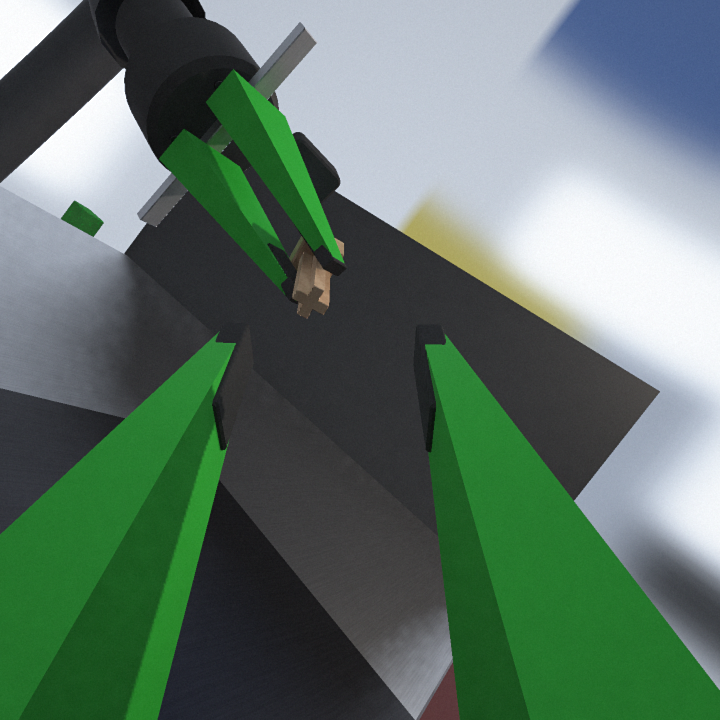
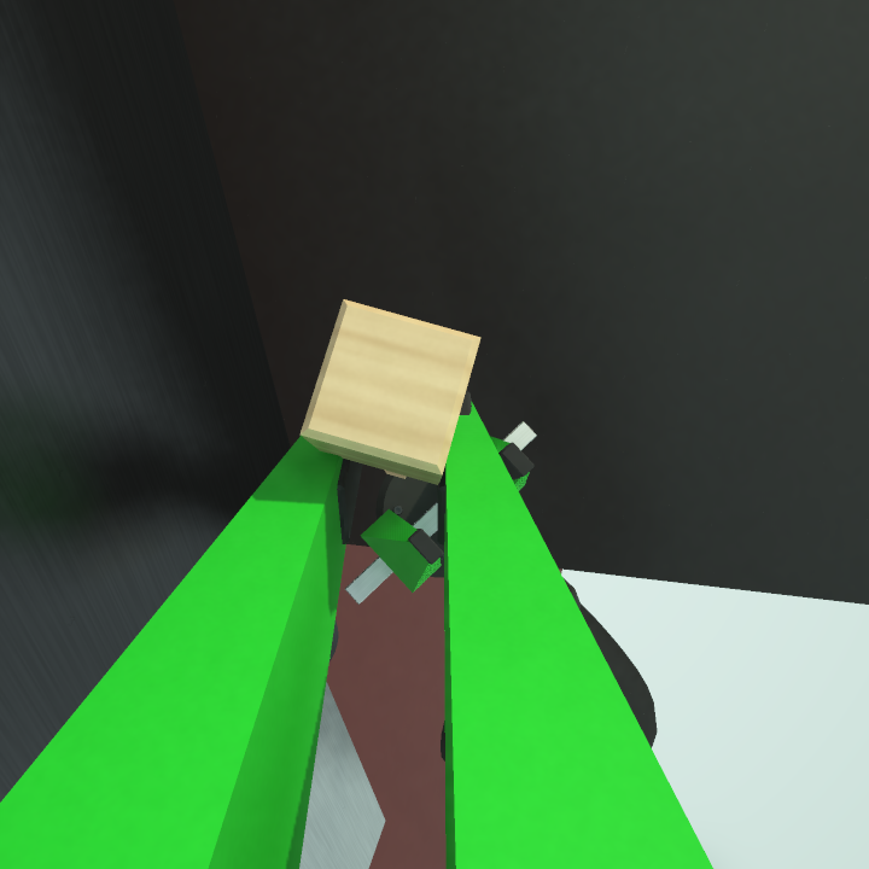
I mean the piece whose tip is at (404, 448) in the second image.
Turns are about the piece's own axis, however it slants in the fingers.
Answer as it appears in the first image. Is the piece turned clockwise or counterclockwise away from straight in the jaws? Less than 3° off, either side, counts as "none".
Counterclockwise
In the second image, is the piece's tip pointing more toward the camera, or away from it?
Away
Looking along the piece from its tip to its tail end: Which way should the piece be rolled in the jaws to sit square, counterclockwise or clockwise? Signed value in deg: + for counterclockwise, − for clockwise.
-15
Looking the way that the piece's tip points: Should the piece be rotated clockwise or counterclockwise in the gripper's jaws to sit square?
Counterclockwise
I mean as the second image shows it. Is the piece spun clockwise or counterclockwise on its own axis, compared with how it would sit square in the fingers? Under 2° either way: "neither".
Clockwise
